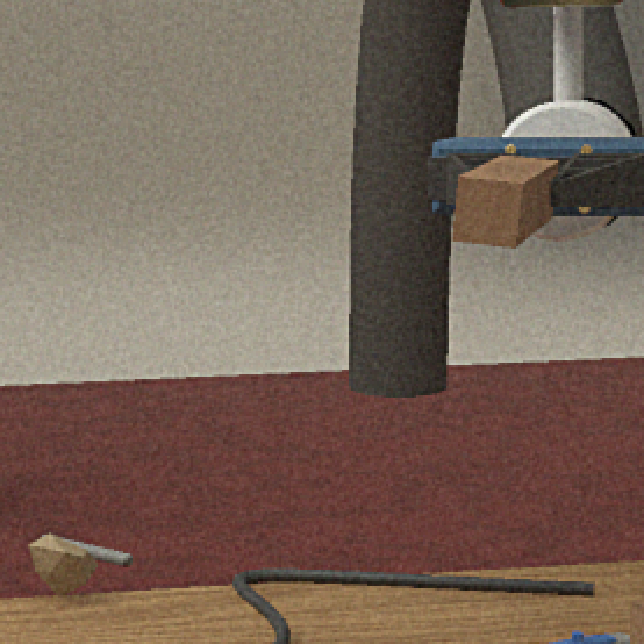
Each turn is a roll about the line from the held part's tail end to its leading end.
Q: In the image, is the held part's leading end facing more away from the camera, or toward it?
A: toward

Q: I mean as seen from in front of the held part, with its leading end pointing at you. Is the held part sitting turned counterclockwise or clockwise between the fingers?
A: clockwise

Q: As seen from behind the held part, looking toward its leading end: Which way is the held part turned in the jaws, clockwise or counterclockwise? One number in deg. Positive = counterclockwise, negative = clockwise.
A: 6
